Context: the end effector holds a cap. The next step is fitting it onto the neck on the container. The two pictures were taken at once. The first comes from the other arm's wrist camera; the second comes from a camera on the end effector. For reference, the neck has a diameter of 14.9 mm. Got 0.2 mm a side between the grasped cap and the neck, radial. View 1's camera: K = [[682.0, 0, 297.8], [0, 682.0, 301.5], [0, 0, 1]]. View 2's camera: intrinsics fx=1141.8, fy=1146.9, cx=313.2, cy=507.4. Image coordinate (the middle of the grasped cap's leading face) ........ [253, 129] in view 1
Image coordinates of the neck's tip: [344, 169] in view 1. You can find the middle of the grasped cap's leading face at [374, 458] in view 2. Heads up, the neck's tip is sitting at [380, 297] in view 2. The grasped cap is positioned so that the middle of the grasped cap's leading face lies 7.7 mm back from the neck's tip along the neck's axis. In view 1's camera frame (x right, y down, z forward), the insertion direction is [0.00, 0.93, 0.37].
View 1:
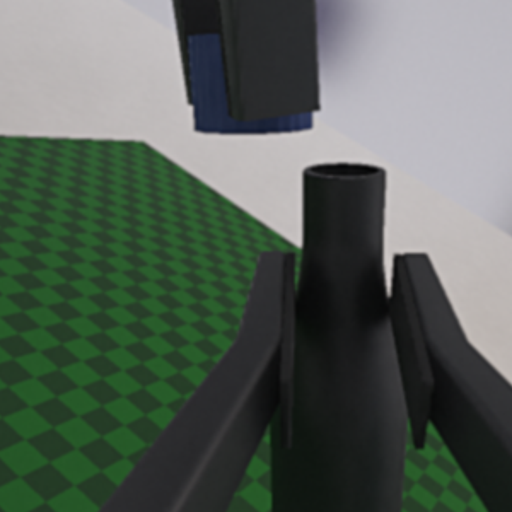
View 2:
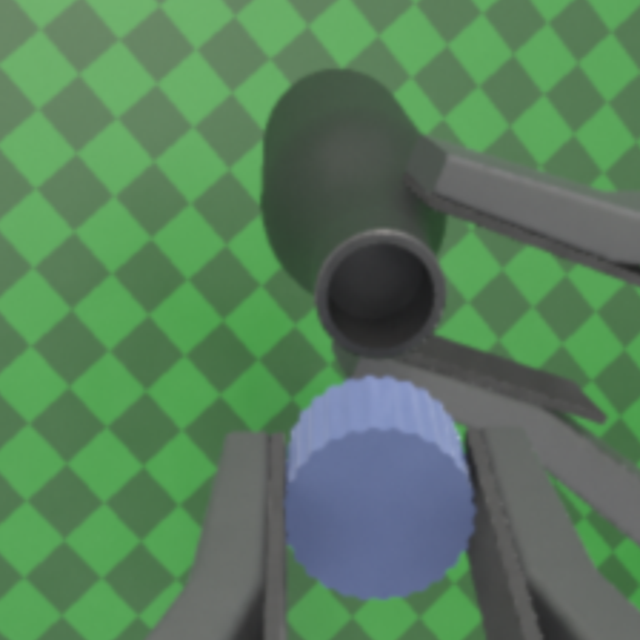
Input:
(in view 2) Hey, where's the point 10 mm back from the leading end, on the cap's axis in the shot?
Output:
[377, 497]

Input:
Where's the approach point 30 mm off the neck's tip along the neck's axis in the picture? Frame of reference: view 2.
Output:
[409, 393]

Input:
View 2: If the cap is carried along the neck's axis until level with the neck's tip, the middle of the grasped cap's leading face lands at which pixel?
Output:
[368, 431]

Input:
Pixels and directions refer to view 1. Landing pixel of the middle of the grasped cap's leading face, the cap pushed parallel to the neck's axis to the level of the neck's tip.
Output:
[254, 175]

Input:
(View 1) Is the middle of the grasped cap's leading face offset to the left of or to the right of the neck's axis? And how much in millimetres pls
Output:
Left, 16 mm

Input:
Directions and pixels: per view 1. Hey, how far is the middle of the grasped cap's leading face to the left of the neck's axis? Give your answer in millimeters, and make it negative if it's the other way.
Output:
16

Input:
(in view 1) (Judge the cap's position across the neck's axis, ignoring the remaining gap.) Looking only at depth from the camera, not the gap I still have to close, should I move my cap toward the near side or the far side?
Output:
Toward the far side.

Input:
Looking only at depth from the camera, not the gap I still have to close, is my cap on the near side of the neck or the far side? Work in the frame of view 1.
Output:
It's on the near side.

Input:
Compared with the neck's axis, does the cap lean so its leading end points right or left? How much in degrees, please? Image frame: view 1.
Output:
Right, 1°

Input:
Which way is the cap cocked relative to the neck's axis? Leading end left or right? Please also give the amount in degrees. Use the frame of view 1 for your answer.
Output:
Right, 1°

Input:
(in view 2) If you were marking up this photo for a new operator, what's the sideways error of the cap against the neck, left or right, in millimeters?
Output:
Left, 5 mm

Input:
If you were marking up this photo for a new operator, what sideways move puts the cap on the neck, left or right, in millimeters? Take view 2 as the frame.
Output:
Right, 5 mm
